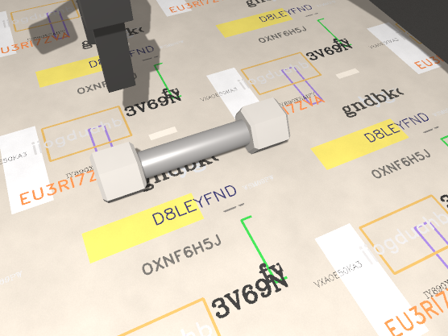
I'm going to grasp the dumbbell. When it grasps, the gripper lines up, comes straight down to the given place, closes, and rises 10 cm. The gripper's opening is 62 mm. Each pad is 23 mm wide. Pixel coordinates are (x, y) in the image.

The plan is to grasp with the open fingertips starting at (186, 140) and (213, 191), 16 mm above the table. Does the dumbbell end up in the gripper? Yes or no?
Yes
